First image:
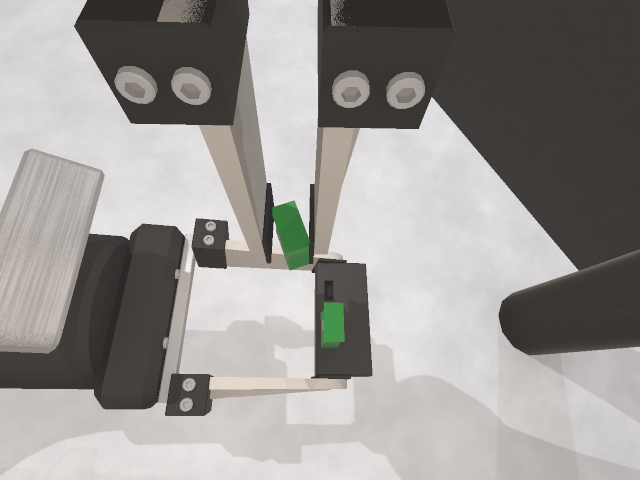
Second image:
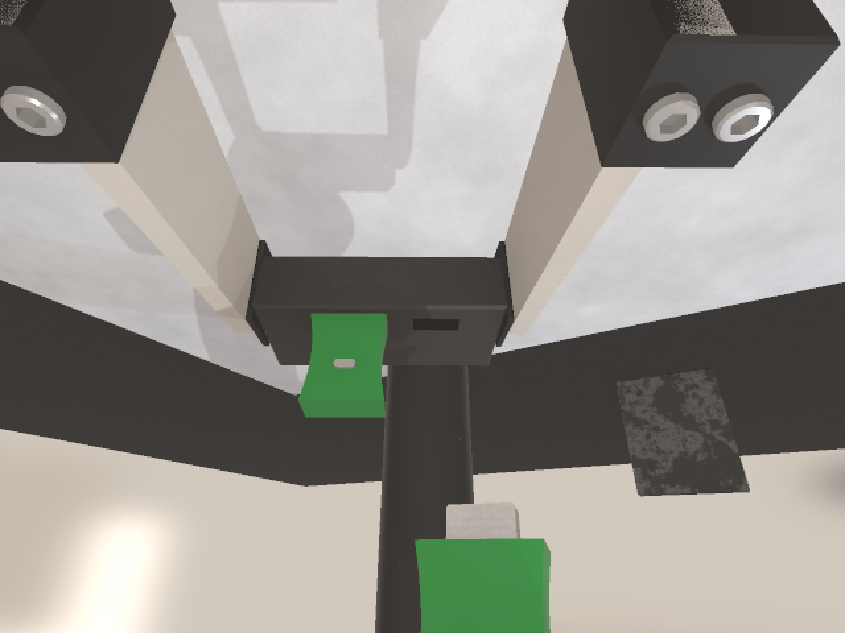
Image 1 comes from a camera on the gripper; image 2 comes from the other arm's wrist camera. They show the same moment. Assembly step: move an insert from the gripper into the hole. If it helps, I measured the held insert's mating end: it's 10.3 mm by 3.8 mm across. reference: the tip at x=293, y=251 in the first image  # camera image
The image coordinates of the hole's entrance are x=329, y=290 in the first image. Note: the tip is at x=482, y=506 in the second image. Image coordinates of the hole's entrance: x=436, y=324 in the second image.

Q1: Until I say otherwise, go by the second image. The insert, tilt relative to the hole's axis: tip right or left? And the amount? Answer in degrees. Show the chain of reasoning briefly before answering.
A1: Tip at x=482, y=506
10 mm back along its center line: x=484, y=581
If it were straight, that would be at x=489, y=581
The difference has a component of 4.4 px left
At about 7.18 px/mm, that's 4.4 / 7.18 = 0.6 mm
Its back end leans asin(0.6 / 10) = 3° that way, so its tip points right
Answer: Right, 3°
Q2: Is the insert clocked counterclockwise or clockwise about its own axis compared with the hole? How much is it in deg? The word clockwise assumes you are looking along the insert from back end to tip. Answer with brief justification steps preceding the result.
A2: Across its tip, its midline runs from x=451, y=507 to x=514, y=505
Matched to the hole, that would run from x=450, y=504 to x=514, y=509
So it's rolled about 20° counterclockwise
Answer: Counterclockwise, 20°
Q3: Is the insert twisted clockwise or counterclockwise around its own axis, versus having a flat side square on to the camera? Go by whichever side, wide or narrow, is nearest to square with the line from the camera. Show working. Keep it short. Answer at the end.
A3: Across its tip, its midline runs from x=451, y=507 to x=514, y=505
Square to the camera, that would run from x=450, y=506 to x=514, y=507
So it's rolled about 12° counterclockwise
Answer: Counterclockwise
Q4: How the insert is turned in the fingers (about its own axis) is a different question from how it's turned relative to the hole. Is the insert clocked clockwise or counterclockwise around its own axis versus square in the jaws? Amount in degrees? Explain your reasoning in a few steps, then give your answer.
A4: Across its tip, its midline runs from x=451, y=507 to x=514, y=505
Square in the fingers, that would run from x=450, y=504 to x=514, y=509
So it's rolled about 20° counterclockwise
Answer: Counterclockwise, 20°
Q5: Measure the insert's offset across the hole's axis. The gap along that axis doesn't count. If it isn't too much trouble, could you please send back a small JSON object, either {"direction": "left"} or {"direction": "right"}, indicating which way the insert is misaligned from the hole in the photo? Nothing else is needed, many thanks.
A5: {"direction": "right"}
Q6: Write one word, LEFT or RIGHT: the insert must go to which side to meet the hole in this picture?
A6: LEFT
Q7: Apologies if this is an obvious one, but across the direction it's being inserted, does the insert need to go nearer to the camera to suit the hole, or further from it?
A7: further
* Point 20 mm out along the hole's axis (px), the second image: x=439, y=398
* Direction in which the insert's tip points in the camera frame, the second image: [0.06, -0.80, 0.60]
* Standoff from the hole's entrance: 47.1 mm
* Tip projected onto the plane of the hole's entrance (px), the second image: x=460, y=273
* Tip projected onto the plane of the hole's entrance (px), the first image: x=294, y=282
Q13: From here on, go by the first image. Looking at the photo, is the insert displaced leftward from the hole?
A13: Yes
